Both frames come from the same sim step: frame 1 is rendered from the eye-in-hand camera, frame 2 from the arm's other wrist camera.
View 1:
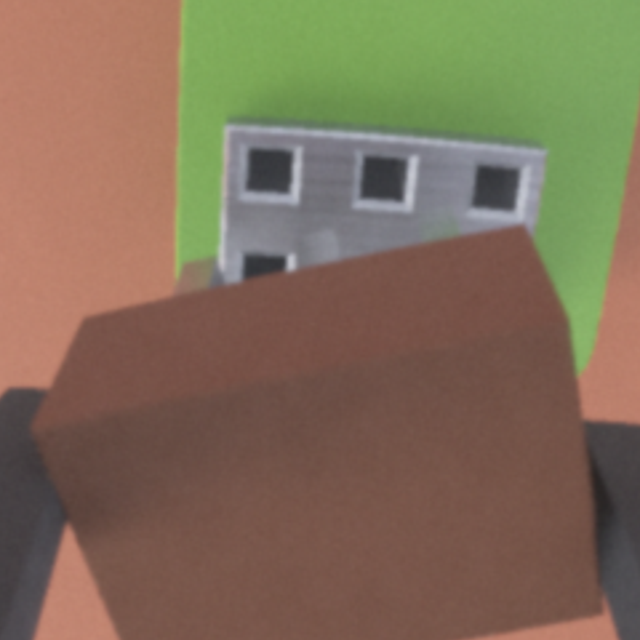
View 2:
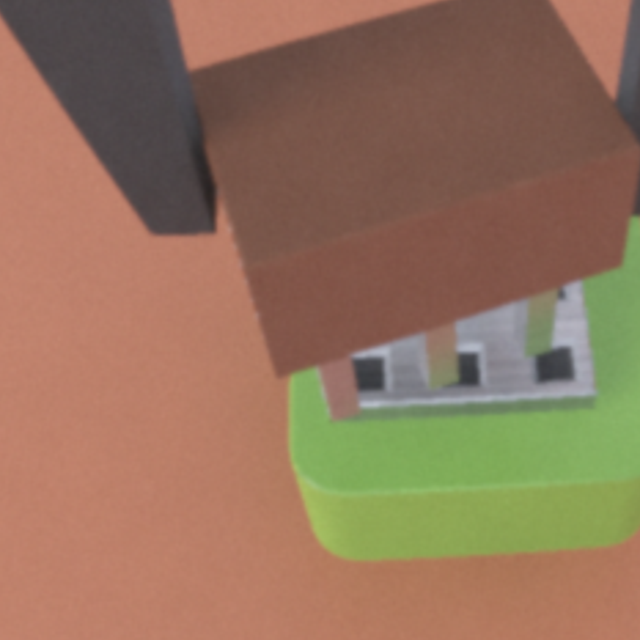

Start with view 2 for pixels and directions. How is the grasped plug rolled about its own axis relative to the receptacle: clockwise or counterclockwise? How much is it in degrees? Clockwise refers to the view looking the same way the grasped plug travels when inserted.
Counterclockwise, 17°
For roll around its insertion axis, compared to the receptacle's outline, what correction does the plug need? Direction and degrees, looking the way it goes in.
Clockwise 17°
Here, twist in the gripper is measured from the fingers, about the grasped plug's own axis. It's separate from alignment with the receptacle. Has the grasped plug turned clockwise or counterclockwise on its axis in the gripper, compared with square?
Counterclockwise
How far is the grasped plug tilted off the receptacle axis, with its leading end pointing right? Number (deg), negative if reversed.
1
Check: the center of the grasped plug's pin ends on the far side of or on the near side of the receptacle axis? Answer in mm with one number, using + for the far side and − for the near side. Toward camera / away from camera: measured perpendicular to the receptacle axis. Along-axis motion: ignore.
-5.2
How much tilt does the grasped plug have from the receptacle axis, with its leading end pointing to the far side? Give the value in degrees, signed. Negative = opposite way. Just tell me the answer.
-1
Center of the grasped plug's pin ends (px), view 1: [333, 302]
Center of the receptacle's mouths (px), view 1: [379, 234]
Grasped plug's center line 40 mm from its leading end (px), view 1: [332, 523]
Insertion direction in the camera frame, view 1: [0.02, -0.54, 0.84]
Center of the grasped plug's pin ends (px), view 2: [421, 332]
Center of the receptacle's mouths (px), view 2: [457, 325]
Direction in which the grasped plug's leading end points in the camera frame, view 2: [0.03, 0.59, 0.81]
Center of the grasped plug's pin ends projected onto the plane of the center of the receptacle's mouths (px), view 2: [423, 361]
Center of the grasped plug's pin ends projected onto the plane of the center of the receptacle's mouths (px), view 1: [332, 275]
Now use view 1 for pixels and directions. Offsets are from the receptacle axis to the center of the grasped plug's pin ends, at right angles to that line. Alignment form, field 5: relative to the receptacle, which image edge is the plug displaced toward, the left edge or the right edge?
Left edge
